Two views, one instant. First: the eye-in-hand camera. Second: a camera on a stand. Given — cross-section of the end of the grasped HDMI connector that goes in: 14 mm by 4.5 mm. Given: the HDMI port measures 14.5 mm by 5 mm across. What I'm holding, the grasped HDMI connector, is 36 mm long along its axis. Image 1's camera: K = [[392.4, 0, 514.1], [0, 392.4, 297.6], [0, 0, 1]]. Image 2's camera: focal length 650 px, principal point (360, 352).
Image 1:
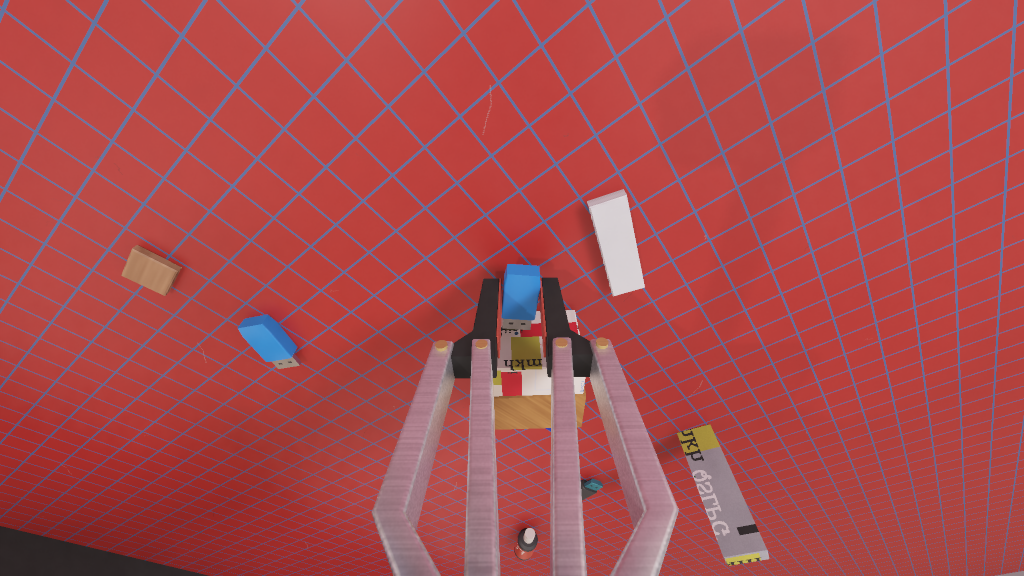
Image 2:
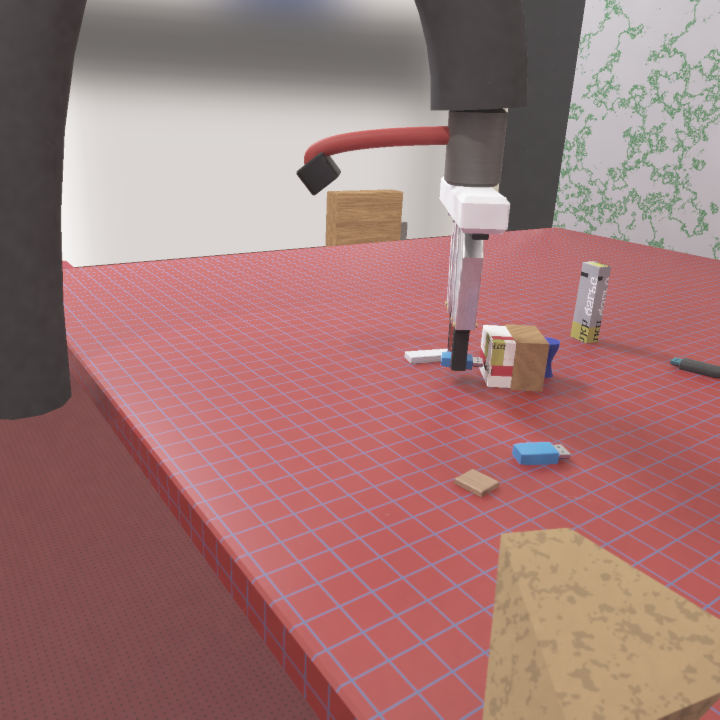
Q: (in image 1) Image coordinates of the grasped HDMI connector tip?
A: (516, 326)

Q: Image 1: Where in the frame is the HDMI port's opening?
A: (516, 326)

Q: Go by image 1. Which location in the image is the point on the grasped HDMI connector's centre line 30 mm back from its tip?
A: (522, 280)

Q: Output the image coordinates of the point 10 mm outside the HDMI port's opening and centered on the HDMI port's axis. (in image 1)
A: (515, 312)

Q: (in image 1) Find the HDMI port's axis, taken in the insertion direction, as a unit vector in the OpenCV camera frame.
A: [0.02, 0.77, 0.64]

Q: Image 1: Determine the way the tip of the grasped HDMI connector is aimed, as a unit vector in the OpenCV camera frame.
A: [-0.08, 0.75, 0.66]

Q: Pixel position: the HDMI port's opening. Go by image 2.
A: (485, 366)

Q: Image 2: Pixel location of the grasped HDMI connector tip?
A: (482, 363)

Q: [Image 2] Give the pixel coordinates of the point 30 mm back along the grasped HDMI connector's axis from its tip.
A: (448, 359)

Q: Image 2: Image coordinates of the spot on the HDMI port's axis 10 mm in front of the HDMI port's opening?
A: (474, 366)

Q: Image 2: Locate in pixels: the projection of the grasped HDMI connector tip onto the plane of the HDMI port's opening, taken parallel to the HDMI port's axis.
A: (485, 363)

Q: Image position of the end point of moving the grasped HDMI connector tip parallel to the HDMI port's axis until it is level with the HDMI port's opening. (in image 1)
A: (516, 330)

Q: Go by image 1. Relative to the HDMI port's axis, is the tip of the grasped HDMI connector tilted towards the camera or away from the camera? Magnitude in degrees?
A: Away, 2°

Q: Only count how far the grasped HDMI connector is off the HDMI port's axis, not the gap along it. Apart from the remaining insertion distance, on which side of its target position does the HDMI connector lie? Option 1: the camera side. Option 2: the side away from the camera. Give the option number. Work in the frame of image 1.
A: 1

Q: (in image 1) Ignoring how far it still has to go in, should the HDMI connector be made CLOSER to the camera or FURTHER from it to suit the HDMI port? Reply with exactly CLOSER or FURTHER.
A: FURTHER

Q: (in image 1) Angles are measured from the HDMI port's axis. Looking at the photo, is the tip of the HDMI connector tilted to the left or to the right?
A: To the left.

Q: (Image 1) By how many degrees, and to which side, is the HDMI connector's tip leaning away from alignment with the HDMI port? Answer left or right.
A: 6 degrees, left
